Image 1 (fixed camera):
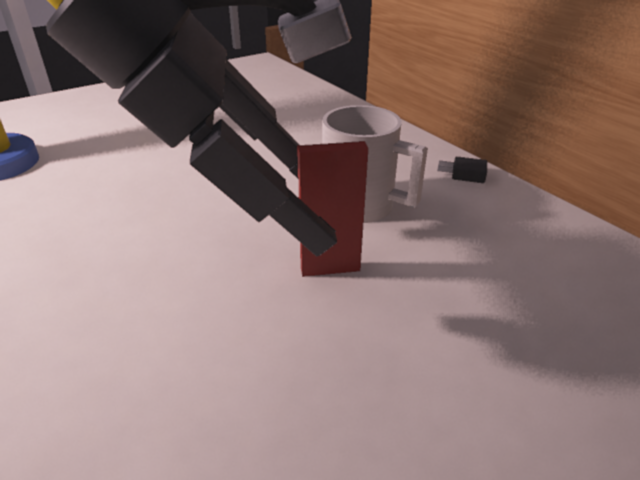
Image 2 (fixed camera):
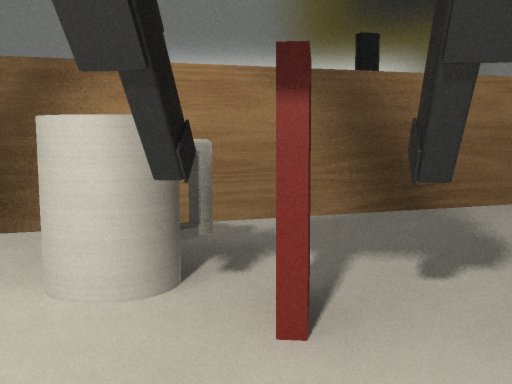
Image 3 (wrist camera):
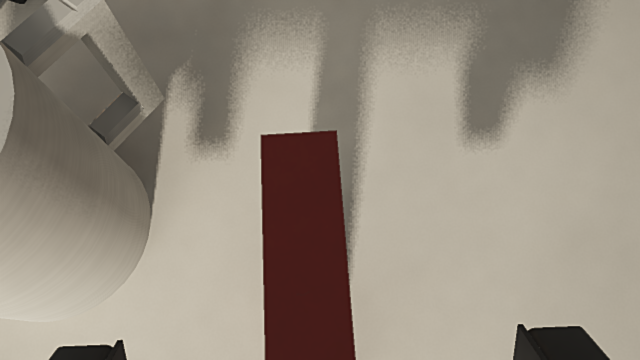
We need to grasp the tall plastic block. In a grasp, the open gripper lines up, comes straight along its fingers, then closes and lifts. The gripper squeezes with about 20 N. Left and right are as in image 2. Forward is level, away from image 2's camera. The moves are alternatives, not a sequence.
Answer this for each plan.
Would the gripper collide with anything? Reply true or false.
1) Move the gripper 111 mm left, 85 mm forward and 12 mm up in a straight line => true
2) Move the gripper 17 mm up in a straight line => false
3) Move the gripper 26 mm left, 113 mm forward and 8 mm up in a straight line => true
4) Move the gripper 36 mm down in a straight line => false
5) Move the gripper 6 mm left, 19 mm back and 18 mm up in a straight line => false
